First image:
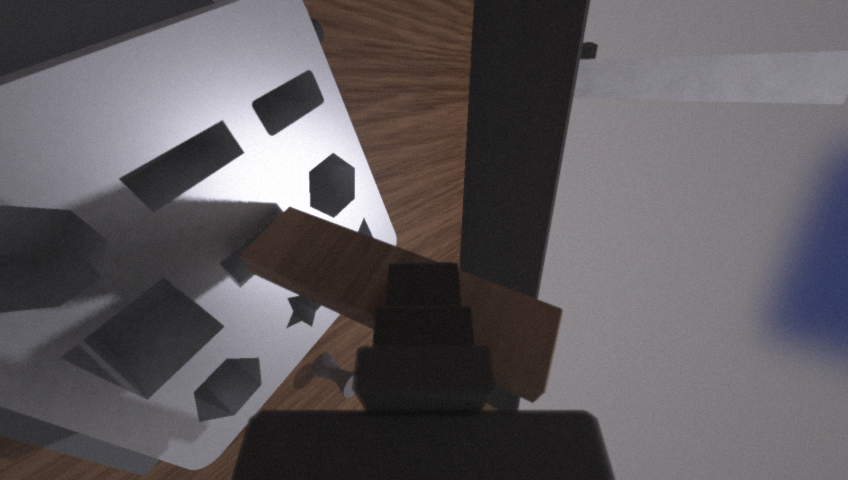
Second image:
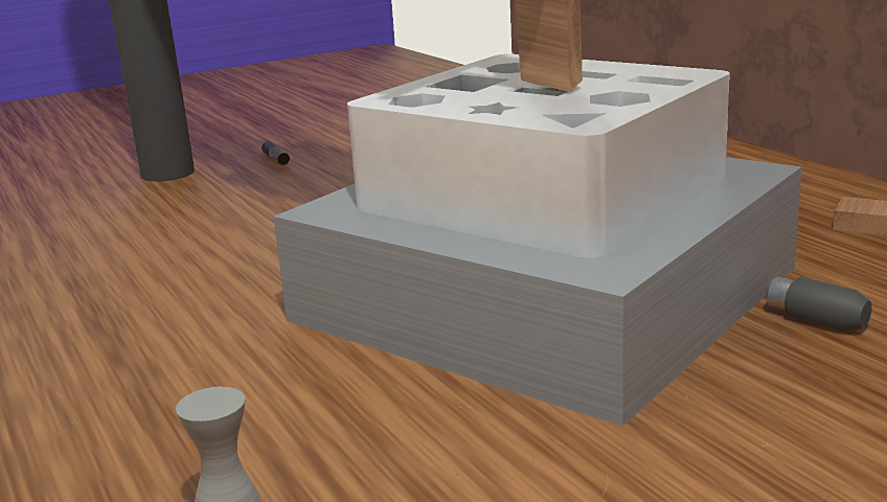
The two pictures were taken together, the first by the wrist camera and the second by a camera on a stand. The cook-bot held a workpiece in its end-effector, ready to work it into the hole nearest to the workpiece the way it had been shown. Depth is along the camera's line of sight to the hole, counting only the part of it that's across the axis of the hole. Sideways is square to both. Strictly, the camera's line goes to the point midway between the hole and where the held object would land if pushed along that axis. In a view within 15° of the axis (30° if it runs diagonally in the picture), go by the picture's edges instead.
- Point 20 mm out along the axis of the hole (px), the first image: (288, 263)
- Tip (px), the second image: (551, 81)
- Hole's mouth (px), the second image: (539, 90)
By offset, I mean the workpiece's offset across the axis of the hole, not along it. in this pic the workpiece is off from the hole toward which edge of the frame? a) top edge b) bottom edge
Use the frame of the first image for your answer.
a
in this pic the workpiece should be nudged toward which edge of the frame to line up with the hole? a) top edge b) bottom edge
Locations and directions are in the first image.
b
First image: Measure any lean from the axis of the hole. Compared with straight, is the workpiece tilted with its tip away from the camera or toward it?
It's tilted with its tip toward the camera.
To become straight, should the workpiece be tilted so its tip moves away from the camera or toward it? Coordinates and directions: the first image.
It should be tilted so its tip moves away from the camera.
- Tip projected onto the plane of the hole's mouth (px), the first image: (264, 236)
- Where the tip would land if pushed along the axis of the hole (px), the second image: (551, 89)
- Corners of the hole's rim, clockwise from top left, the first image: (220, 264), (278, 216), (292, 237), (240, 284)
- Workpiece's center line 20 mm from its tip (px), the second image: (549, 45)
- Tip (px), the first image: (270, 238)
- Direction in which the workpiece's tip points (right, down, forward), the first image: [-0.91, -0.33, 0.26]
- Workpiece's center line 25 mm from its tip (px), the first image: (320, 259)
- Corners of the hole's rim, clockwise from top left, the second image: (508, 90), (522, 85), (570, 90), (557, 95)
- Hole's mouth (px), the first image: (259, 250)
